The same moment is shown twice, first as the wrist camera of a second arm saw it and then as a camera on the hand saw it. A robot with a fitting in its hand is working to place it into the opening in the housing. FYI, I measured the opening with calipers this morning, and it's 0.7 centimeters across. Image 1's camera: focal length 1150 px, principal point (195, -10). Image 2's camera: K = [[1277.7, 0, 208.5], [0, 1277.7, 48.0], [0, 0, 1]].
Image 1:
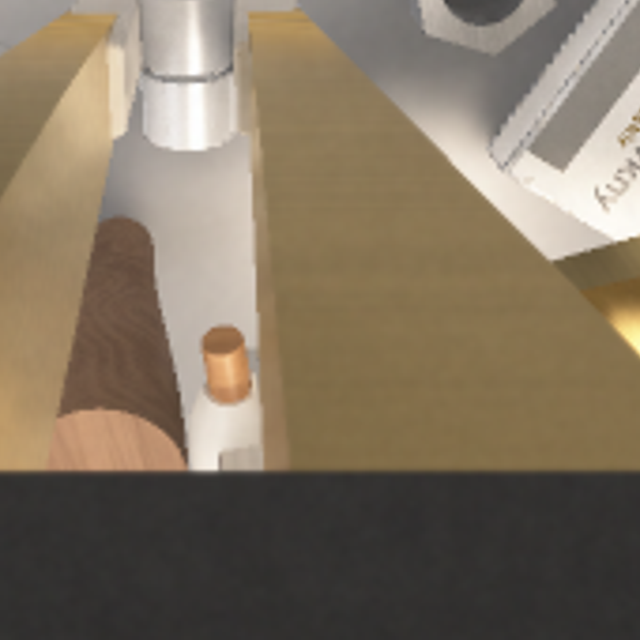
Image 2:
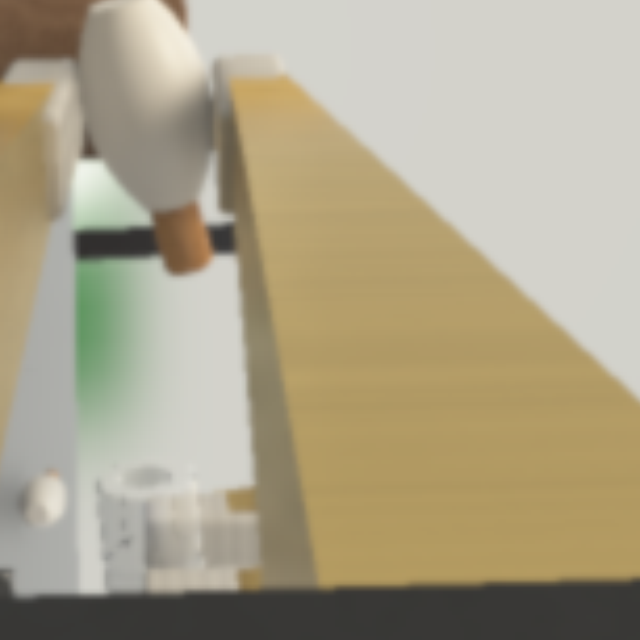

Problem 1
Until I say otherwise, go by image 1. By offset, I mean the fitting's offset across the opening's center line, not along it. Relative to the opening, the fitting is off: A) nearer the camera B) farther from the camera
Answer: A
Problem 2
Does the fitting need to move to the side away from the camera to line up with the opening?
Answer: Yes
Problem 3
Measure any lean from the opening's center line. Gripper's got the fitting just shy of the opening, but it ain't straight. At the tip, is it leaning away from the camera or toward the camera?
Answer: Toward
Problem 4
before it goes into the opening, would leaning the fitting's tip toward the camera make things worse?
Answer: yes
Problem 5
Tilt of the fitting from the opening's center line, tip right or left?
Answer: left
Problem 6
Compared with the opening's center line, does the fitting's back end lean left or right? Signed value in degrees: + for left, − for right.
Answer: -7.1
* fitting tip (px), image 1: (222, 340)
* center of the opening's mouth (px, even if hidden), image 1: (189, 132)
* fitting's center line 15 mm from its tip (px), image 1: (235, 412)
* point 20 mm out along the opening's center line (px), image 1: (192, 252)
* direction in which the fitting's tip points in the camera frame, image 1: [-0.15, -0.88, -0.45]
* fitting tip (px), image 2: (189, 265)
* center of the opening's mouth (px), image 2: (145, 477)
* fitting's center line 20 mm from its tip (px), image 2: (152, 122)
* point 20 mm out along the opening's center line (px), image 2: (133, 334)
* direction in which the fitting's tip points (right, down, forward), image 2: [0.23, 0.95, 0.21]
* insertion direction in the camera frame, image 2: [0.08, 0.99, 0.09]
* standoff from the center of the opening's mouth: 30.0 mm
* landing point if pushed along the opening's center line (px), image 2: (207, 485)
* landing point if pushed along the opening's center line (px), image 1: (218, 156)
